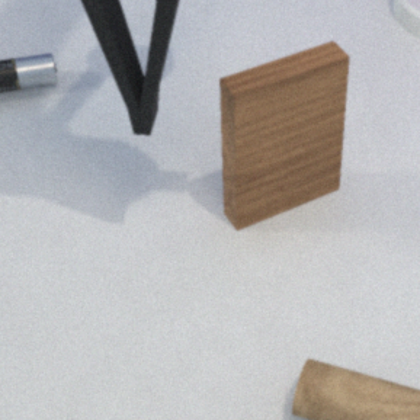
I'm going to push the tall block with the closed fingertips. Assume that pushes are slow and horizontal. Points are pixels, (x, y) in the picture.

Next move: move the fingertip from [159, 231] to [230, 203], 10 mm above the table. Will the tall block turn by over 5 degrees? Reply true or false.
false
